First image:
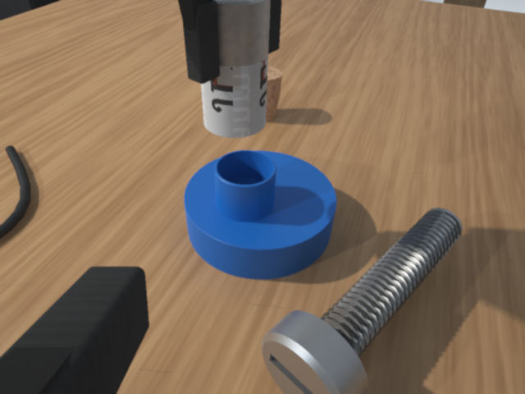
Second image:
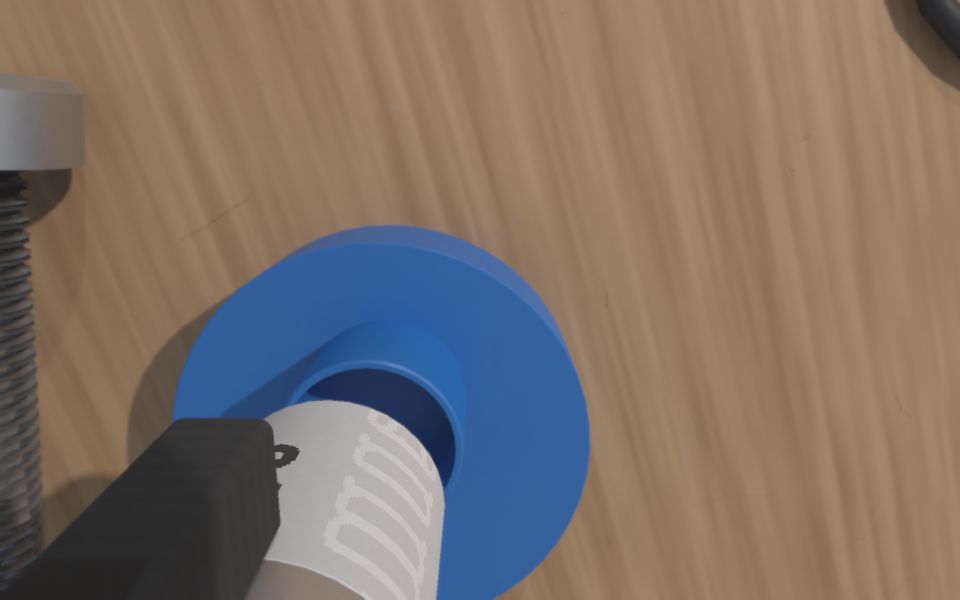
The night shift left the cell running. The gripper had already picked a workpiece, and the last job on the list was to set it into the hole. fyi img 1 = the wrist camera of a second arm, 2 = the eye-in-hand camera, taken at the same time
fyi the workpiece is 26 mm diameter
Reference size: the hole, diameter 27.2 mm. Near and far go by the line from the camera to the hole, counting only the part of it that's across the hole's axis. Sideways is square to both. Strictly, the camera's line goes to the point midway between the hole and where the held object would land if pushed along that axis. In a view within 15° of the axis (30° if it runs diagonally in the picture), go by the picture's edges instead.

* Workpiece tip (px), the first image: [234, 122]
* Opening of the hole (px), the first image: [245, 166]
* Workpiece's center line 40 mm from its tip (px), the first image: [233, 23]
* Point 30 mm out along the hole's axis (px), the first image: [245, 110]
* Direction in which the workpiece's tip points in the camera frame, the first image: [-0.03, 0.76, 0.65]
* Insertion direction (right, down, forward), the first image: [-0.03, 0.76, 0.65]
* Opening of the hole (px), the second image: [369, 449]
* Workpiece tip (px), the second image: [333, 502]
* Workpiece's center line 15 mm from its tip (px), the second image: [302, 584]
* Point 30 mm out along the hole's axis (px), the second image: [329, 568]
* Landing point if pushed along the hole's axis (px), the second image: [369, 410]
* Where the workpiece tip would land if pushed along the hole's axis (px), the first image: [235, 173]
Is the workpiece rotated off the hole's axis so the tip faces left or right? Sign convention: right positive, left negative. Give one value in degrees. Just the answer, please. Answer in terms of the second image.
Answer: 0
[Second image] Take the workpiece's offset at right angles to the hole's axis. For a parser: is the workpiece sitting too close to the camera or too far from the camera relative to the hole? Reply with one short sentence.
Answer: It is too close to the camera.
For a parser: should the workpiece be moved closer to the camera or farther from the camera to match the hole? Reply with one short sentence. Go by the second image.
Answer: It should be moved farther from the camera.
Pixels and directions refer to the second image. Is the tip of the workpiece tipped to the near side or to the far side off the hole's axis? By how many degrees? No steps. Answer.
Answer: 0°
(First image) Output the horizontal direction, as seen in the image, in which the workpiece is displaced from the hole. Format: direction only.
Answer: left
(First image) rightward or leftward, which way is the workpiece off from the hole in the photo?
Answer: leftward
